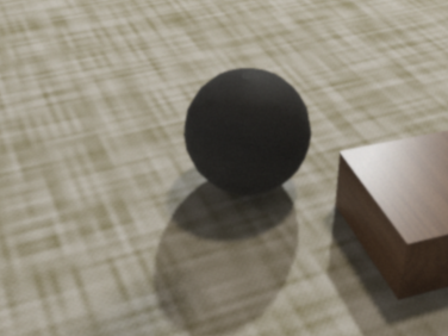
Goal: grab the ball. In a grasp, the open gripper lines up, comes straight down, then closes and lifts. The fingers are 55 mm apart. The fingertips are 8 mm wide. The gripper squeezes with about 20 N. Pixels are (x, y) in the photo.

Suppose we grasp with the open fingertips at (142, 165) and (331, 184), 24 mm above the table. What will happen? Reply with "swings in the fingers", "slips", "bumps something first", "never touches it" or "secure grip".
never touches it
